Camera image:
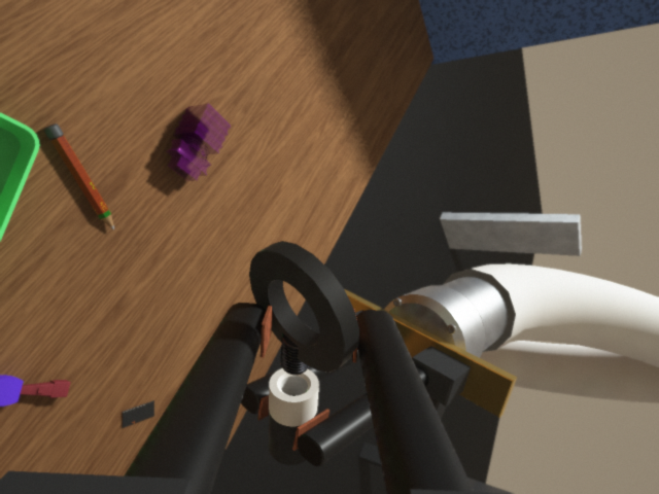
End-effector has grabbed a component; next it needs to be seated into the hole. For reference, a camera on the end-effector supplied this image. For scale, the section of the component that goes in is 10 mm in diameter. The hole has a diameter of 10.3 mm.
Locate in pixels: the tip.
[295, 362]

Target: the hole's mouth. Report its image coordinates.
[294, 383]

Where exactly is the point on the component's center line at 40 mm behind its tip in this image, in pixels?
[302, 281]

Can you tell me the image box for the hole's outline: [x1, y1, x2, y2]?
[280, 373, 307, 393]

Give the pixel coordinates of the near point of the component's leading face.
[294, 375]

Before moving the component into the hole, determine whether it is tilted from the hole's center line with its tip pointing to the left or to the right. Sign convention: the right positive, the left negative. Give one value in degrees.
-2

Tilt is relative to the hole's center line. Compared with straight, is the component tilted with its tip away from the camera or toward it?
It's tilted with its tip away from the camera.

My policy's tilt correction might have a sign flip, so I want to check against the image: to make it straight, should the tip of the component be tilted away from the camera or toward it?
The tip should be tilted toward the camera.

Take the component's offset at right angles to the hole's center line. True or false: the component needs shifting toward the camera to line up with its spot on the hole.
False

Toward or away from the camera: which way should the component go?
Away from the camera
